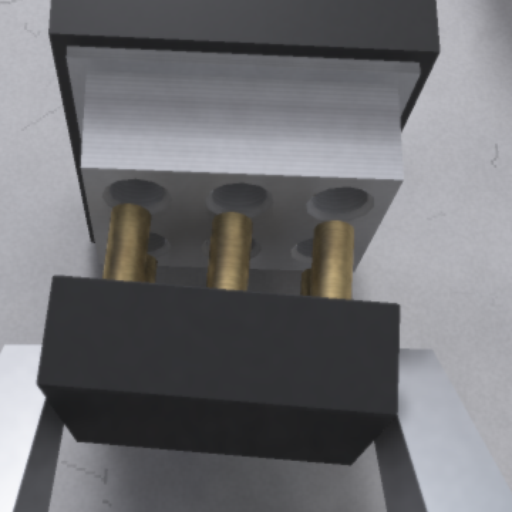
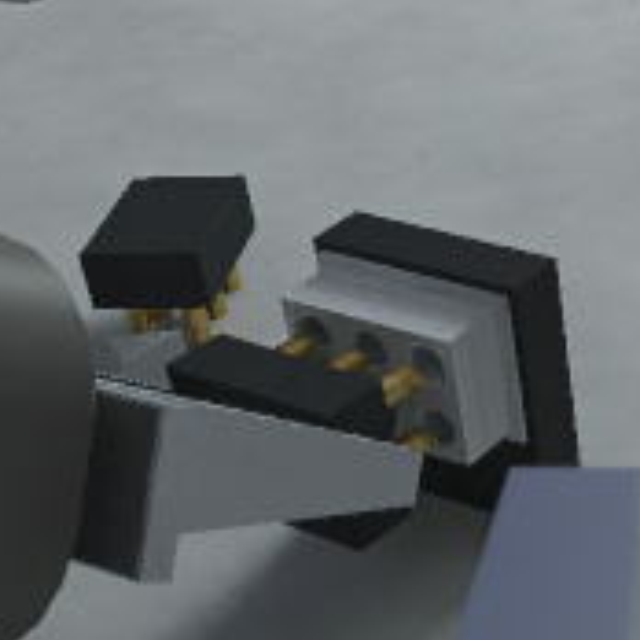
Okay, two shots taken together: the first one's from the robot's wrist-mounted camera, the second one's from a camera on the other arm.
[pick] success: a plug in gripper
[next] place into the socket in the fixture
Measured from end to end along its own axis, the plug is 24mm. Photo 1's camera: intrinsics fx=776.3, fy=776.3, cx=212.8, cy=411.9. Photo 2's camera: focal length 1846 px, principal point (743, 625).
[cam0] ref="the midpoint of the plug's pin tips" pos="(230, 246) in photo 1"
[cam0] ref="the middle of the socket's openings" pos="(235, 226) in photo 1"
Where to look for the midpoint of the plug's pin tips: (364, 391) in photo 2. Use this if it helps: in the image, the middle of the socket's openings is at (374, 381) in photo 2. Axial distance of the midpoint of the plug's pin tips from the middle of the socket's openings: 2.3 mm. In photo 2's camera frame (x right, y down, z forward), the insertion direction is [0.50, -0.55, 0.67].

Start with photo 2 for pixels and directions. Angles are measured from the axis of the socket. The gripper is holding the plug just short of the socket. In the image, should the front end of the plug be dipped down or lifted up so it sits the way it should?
up

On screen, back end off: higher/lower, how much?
Higher, 3°

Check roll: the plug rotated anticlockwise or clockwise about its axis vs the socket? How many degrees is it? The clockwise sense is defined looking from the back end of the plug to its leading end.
anticlockwise, 3°

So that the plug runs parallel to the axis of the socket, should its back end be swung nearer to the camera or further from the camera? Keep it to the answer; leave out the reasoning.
nearer

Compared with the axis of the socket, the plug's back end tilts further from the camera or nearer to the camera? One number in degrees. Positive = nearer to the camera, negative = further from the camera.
-3

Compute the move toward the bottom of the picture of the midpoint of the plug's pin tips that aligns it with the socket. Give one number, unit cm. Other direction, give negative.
-0.04

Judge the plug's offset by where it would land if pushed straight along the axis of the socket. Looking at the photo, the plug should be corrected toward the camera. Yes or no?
Yes
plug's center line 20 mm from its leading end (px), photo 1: (217, 398)
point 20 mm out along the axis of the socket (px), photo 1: (235, 379)
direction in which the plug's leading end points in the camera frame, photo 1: [0.09, -0.96, 0.26]
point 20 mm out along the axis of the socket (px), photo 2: (296, 438)
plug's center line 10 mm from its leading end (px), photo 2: (322, 418)
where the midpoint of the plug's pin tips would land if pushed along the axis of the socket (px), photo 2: (373, 385)
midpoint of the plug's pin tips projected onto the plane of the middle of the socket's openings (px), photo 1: (231, 229)

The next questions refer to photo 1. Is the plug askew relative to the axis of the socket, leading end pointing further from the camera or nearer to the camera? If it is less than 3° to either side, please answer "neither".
neither
